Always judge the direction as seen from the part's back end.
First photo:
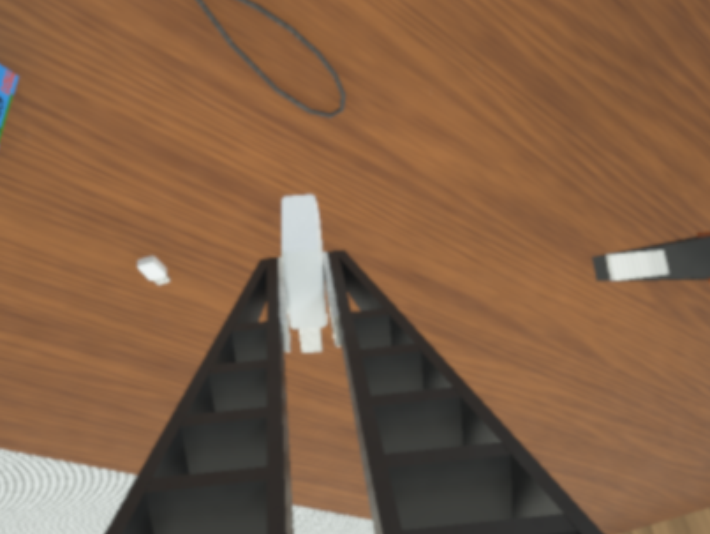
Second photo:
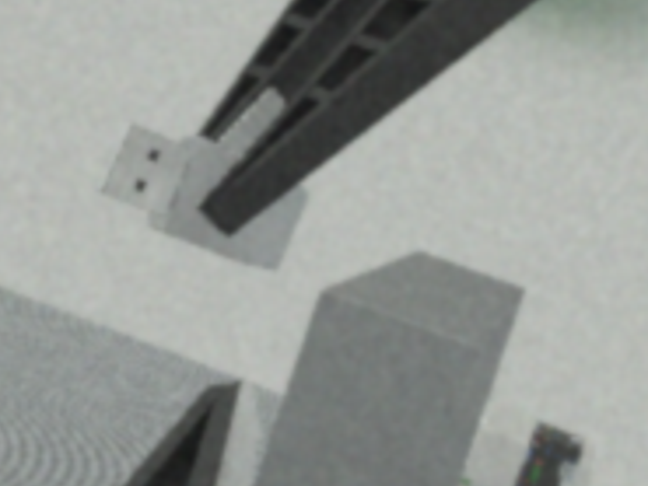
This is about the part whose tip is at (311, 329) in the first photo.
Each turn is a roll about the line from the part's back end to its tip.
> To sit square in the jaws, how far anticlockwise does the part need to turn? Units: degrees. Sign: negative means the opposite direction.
4
